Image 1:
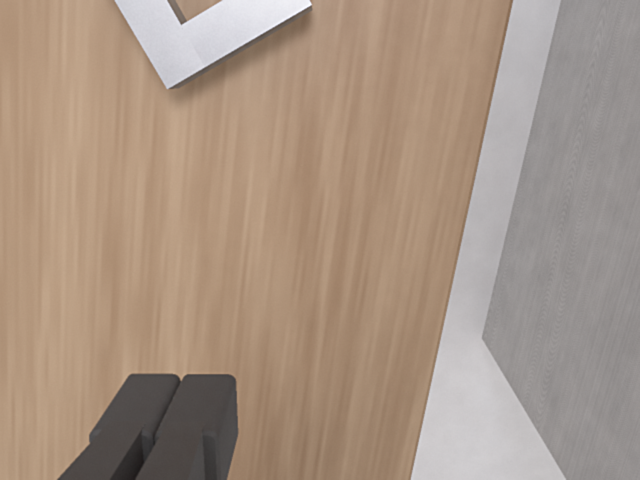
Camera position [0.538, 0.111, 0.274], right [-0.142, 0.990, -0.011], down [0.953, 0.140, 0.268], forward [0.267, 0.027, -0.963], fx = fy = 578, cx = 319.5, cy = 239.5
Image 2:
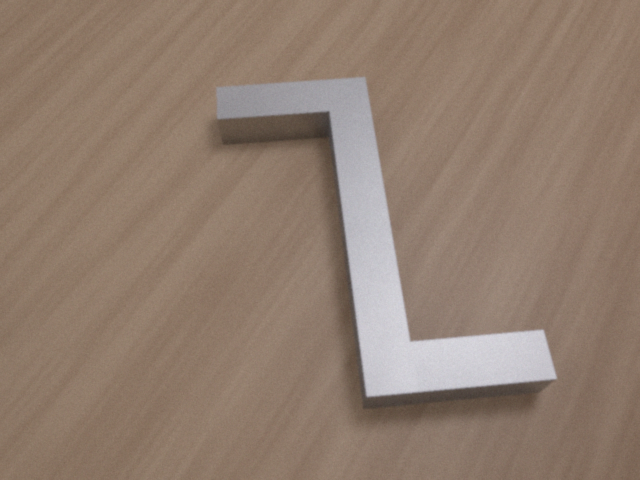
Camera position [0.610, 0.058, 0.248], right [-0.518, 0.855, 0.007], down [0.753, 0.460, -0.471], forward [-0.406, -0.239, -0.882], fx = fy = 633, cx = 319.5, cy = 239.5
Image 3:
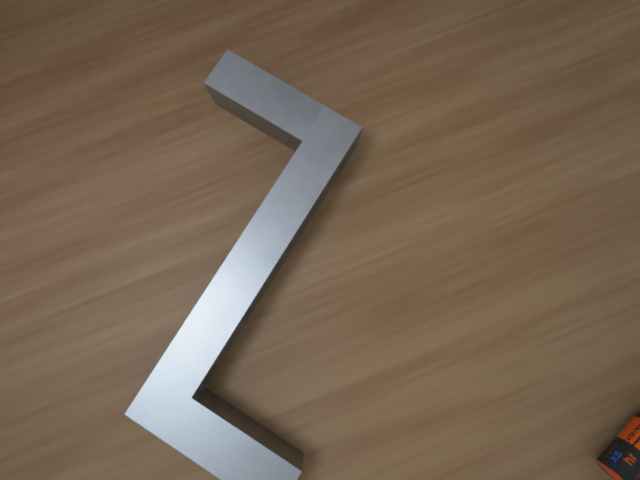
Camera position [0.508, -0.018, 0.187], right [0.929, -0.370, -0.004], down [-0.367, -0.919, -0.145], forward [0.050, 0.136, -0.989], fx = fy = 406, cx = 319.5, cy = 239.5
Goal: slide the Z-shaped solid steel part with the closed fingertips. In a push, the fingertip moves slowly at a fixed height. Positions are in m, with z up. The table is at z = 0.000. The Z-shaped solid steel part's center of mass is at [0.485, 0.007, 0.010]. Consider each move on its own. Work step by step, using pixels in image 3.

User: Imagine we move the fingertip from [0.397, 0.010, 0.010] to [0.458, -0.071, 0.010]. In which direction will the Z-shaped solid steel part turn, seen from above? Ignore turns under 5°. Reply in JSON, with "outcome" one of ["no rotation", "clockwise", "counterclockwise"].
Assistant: Center of mass: [253, 265]
Path: [56, 333] to [255, 467]
Looking along the push, its line passes 0.068 m right of the center of mass.
Pushing on the right turns it counterclockwise.
Answer: {"outcome": "counterclockwise"}

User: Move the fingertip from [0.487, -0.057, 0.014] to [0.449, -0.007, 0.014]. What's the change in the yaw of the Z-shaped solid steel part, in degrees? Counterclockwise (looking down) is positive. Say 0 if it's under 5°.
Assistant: Center of mass: [253, 265]
Path: [309, 410] to [180, 326]
Looking along the push, its line passes 0.037 m left of the center of mass.
Pushing on the left turns it clockwise.
Answer: -18
